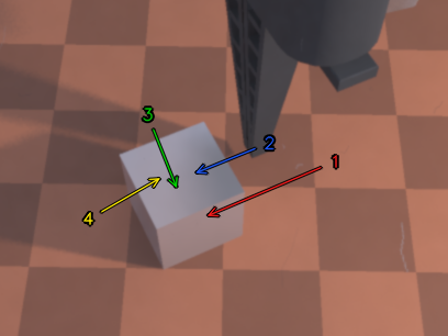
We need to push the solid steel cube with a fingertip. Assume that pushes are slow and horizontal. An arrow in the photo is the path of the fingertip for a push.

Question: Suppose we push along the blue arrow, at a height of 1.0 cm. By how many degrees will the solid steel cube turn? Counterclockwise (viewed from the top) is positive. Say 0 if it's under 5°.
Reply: 11
